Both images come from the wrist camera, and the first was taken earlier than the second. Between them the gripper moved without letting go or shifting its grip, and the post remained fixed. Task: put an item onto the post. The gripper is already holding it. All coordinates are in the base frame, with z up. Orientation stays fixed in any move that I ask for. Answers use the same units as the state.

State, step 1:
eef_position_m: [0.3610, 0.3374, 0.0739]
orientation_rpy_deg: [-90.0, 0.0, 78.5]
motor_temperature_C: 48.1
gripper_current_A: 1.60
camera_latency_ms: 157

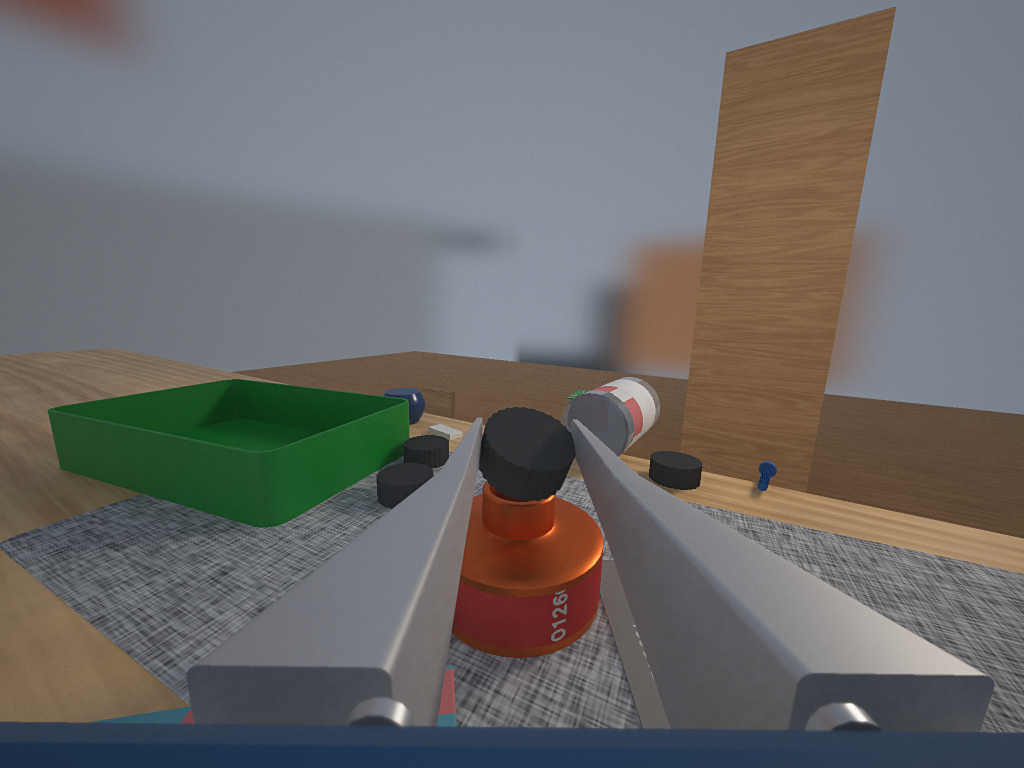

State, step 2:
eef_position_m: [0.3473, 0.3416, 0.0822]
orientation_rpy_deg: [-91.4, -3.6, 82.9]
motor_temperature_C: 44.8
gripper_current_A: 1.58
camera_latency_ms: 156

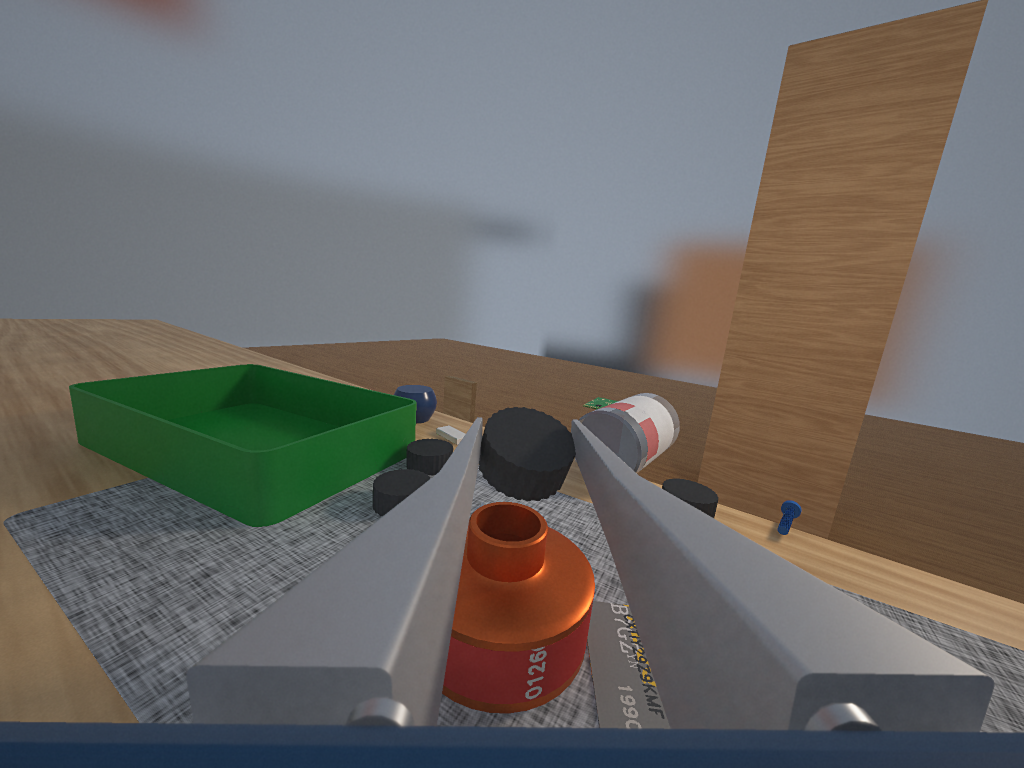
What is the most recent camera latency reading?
156 ms

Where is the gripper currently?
[0.3473, 0.3416, 0.0822]
